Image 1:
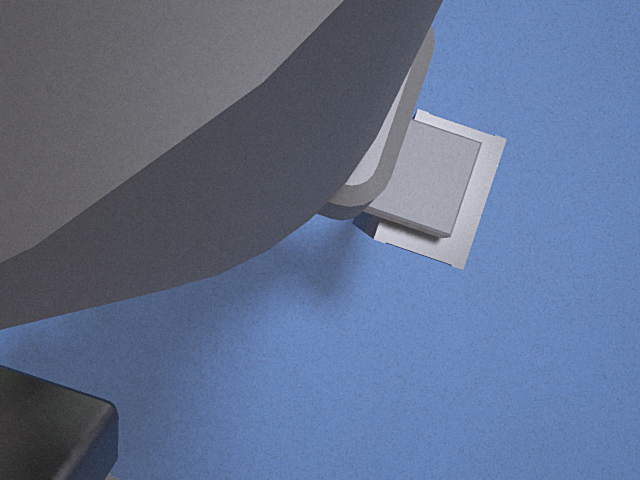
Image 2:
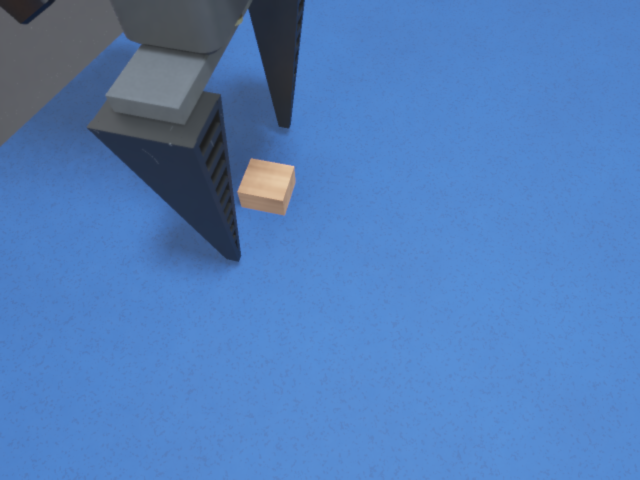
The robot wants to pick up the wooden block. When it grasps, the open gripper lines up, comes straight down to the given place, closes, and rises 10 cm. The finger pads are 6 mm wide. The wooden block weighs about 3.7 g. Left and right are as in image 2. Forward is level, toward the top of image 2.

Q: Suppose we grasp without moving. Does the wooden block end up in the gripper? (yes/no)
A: yes
